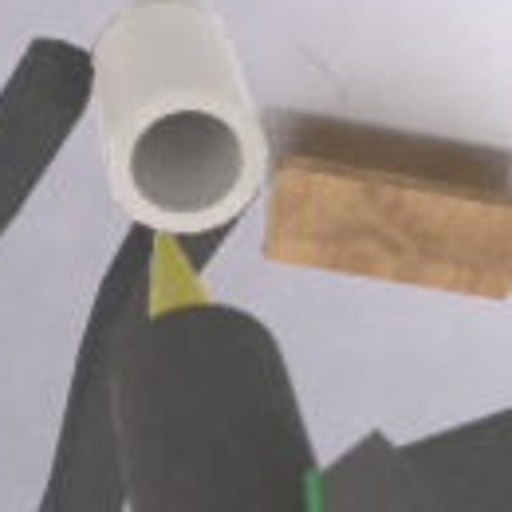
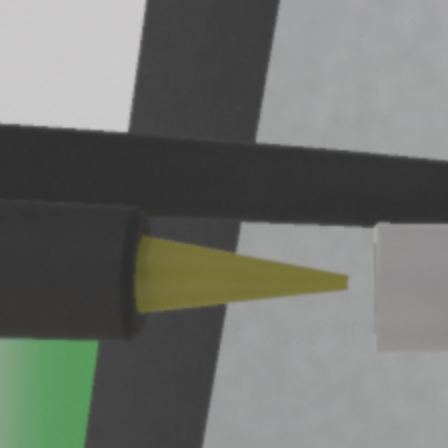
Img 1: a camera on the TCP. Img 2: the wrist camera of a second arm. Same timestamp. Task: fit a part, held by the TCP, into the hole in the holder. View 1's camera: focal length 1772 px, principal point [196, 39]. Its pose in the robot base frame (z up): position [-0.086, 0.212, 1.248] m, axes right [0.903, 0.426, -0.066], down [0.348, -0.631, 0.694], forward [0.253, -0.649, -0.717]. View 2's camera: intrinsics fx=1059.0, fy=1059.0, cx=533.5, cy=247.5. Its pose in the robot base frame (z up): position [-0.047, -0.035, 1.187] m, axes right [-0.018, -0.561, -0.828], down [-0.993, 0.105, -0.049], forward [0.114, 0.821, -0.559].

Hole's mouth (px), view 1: [187, 162]
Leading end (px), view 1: [162, 237]
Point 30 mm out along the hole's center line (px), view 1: [226, 314]
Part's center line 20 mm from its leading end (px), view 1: [190, 349]
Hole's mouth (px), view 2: [374, 288]
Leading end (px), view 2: [348, 282]
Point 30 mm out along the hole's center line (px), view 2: [125, 289]
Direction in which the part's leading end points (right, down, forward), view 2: [0.98, 0.05, 0.19]
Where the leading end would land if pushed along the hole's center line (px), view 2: [375, 282]
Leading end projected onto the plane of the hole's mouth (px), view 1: [159, 222]

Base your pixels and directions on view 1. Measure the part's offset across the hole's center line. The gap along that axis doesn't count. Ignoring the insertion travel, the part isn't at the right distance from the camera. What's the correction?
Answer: Bring it closer to the camera.

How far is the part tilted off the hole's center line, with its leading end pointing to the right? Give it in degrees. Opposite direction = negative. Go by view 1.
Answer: -1

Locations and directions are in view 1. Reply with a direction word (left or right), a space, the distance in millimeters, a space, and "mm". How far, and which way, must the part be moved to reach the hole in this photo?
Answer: right 4.1 mm

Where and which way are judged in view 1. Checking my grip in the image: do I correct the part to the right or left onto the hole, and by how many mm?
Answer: Right, 4.1 mm

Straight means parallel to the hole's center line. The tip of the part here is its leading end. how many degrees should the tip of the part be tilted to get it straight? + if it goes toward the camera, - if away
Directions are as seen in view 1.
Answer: -3°

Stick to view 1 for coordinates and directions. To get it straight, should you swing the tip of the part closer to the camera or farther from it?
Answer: farther

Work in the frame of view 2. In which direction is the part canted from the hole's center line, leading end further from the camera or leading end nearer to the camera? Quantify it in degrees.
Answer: 1° further

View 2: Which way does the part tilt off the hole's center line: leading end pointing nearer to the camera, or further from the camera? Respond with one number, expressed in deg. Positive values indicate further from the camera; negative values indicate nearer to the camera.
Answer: 1
